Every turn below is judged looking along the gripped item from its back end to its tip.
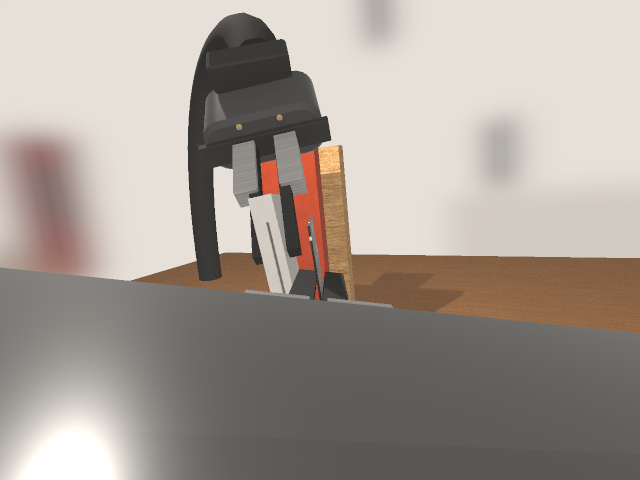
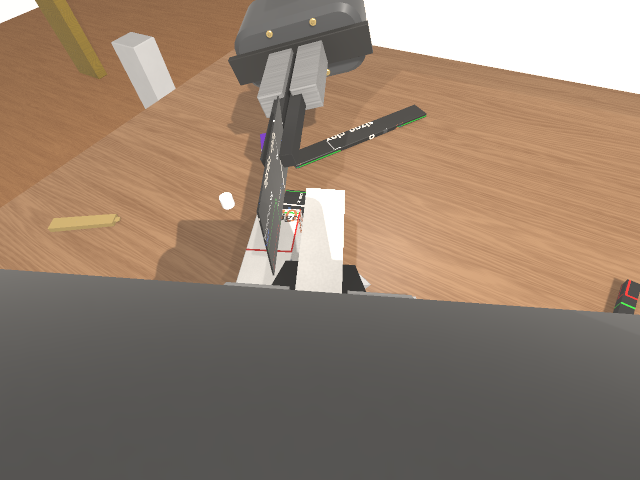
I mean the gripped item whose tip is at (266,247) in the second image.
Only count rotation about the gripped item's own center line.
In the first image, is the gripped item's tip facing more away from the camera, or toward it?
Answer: Away
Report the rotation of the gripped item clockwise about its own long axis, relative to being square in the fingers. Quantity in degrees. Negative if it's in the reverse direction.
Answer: -15
